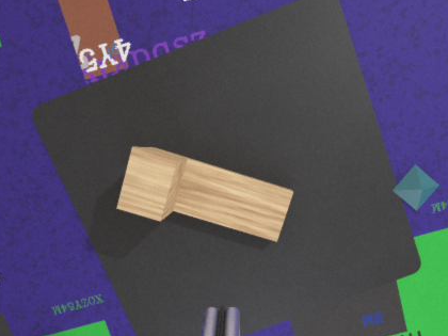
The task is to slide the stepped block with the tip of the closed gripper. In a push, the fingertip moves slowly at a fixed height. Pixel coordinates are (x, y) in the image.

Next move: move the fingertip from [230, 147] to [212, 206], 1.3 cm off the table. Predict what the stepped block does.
It slides, and turns clockwise by about 35° (seen from above).
